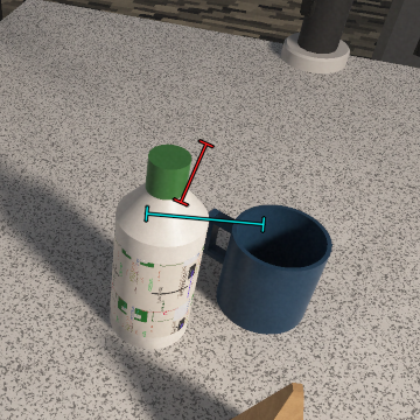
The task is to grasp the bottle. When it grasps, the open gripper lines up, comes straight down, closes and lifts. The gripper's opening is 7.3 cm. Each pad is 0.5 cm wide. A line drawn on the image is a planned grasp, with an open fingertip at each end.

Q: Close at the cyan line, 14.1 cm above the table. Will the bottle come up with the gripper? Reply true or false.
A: false
